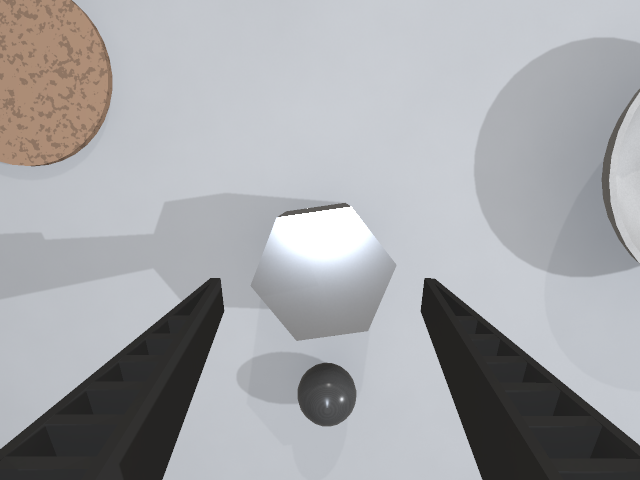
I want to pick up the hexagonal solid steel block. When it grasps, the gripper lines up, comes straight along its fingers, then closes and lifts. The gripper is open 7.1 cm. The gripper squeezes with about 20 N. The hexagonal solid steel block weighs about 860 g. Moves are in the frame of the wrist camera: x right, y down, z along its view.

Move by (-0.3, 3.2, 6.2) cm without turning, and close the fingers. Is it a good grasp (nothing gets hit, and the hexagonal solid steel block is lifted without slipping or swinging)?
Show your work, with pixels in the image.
Open fingertips: (247, 339) and (384, 339)
Their height above the table: 1.3 cm
Way in: clear.
Between the pads: nothing. They close 0.5 cm to the side of it.
Answer: No
